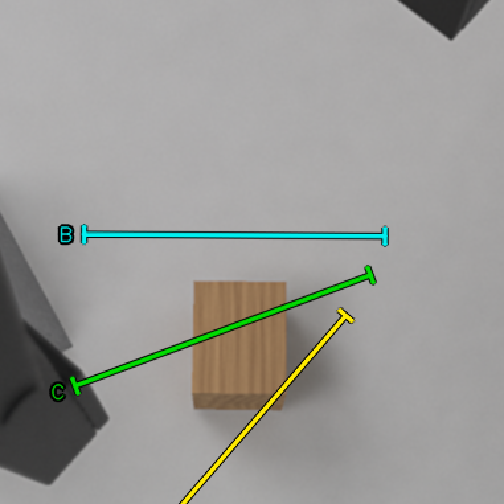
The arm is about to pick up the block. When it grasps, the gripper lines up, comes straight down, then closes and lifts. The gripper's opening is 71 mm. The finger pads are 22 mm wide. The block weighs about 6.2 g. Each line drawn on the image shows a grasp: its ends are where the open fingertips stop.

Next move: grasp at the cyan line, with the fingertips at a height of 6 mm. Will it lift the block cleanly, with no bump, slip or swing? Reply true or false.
false
